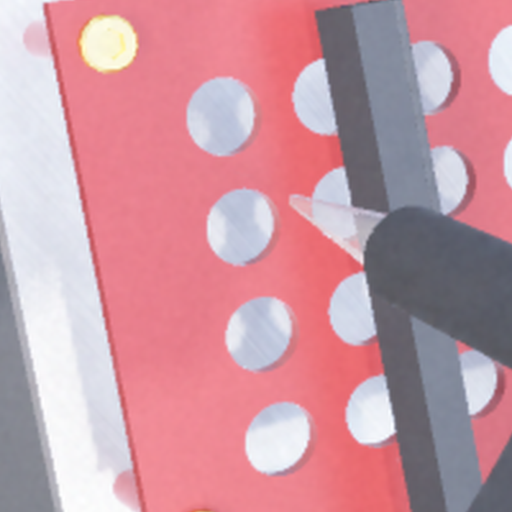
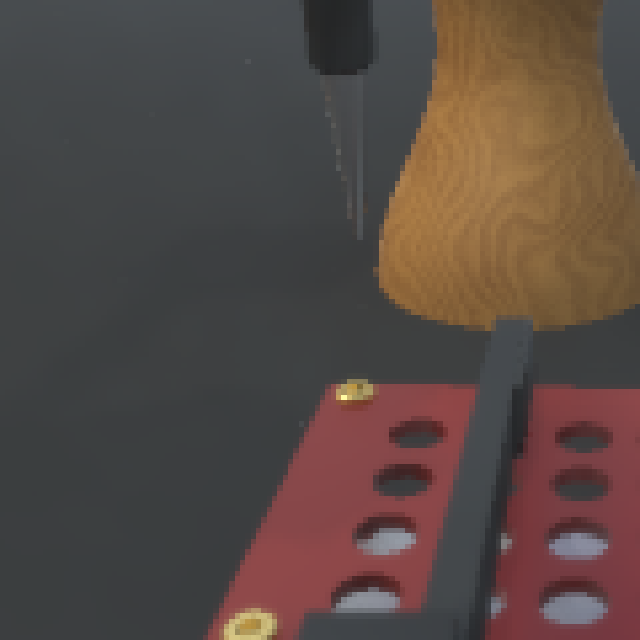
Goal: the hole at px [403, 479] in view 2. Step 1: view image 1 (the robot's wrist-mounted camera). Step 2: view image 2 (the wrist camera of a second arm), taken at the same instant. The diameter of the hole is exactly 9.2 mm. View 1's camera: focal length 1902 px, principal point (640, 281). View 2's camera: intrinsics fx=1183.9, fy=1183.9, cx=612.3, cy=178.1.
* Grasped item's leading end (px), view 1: (294, 200)
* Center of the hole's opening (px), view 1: (244, 227)
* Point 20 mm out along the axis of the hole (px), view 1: (309, 246)
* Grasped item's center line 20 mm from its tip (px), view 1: (376, 240)
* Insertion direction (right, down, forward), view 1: [-0.53, -0.13, 0.84]
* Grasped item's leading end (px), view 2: (359, 239)
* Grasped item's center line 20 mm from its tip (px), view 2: (347, 110)
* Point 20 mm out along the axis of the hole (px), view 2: (398, 359)
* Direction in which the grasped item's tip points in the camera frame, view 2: [0.00, 0.92, 0.40]
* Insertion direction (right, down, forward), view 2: [-0.02, 0.95, 0.32]
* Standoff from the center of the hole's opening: 35.2 mm
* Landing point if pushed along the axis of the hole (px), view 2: (370, 450)
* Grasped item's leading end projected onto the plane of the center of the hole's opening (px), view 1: (179, 173)
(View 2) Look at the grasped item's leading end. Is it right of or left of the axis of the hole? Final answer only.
Left
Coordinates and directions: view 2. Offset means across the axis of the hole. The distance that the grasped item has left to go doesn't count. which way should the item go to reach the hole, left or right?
right
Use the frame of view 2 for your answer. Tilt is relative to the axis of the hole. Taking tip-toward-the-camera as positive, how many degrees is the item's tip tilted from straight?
-5 degrees
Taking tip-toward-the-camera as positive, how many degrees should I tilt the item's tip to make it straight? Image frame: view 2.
5 degrees
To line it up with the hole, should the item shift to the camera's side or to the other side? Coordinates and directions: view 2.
the camera's side
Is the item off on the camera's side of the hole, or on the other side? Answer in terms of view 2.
the other side
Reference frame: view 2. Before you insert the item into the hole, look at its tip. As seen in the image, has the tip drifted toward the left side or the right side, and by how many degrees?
The right side, 2 degrees
